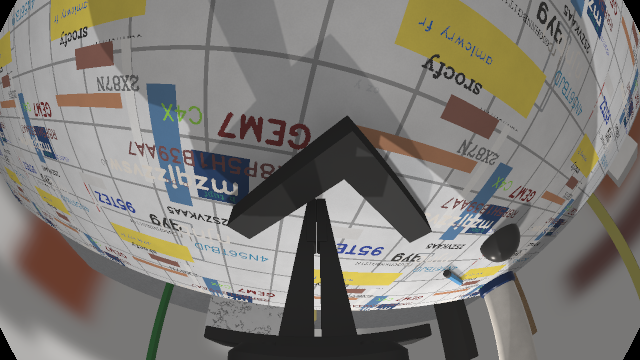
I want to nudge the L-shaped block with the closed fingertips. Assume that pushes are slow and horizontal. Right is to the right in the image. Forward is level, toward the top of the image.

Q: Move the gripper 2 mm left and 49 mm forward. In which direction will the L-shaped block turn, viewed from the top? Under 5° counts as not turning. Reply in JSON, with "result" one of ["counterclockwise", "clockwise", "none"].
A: {"result": "clockwise"}

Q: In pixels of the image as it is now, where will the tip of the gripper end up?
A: [311, 139]
